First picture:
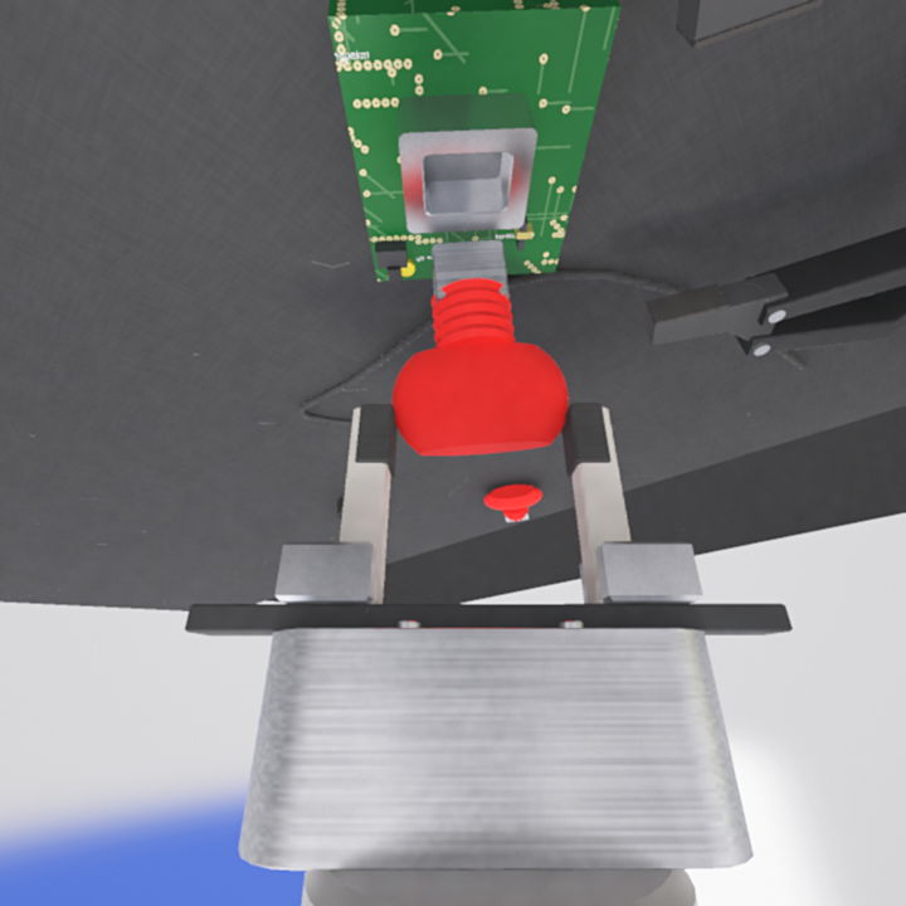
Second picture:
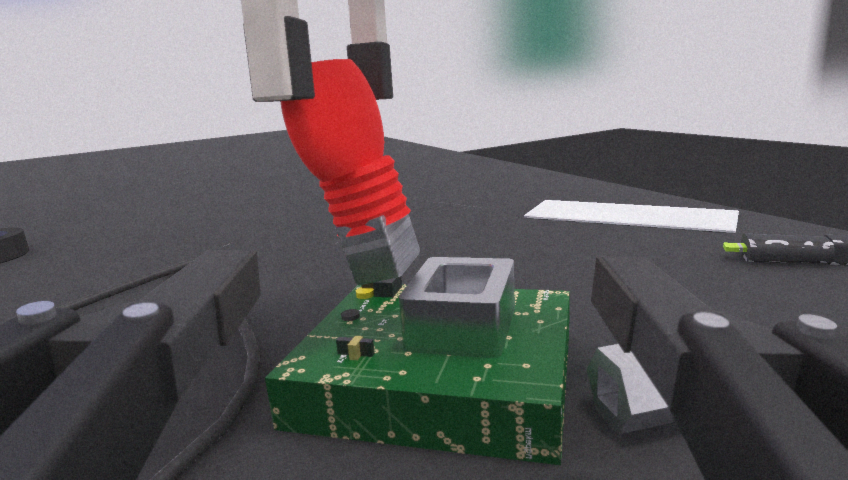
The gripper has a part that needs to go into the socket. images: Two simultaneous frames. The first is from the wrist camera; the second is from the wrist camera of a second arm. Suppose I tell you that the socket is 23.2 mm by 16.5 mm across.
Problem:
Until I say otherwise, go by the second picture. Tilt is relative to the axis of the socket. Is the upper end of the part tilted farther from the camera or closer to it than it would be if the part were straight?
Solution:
farther
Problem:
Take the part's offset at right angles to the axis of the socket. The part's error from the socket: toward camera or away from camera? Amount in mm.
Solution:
Away from camera, 6.2 mm.
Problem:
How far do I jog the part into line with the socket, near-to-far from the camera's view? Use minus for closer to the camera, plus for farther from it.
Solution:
-6.2 mm
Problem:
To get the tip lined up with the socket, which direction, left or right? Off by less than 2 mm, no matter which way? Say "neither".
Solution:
right
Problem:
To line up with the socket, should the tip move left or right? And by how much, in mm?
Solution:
20.8 mm right
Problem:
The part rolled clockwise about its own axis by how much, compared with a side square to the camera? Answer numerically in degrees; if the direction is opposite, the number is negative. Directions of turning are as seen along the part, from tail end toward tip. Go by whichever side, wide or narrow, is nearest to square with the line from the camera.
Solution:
25
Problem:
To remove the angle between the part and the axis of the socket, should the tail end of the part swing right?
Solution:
yes
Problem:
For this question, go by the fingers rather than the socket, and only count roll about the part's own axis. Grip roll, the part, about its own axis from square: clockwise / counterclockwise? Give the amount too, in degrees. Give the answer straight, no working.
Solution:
1 deg clockwise
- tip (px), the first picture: x=466, y=257
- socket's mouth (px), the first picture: x=466, y=185
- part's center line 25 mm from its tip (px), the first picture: x=473, y=329
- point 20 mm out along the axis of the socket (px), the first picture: x=473, y=235
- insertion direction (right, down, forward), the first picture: [-0.07, -0.89, 0.44]
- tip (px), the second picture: x=389, y=268
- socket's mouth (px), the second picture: x=459, y=277
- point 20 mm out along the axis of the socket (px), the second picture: x=456, y=212
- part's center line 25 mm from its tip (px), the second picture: x=363, y=191
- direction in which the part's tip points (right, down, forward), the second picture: [0.30, 0.92, 0.23]
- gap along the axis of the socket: 2.2 mm
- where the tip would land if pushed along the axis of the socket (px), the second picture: x=390, y=275
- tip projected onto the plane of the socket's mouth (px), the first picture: x=465, y=252
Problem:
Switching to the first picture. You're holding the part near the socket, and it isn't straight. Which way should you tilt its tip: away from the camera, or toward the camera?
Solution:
away
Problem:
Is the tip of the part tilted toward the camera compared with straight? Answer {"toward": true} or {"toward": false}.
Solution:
{"toward": true}
